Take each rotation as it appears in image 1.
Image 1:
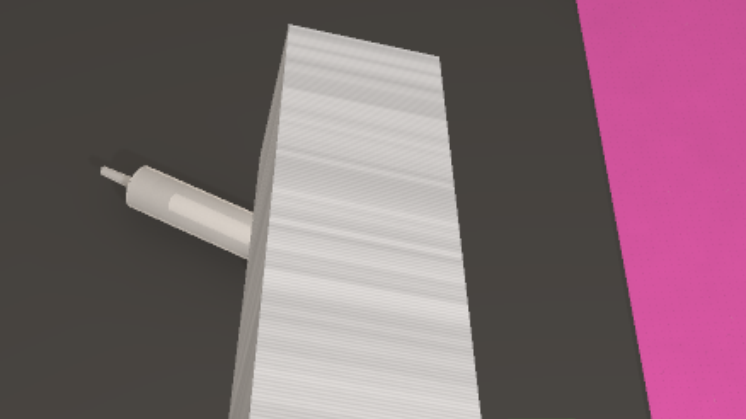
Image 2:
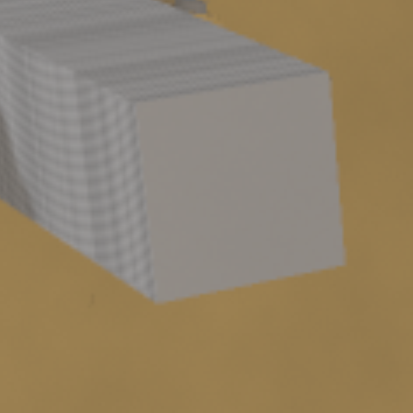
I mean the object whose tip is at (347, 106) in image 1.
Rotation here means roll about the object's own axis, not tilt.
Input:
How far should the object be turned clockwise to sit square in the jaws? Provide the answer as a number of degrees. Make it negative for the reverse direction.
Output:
-14
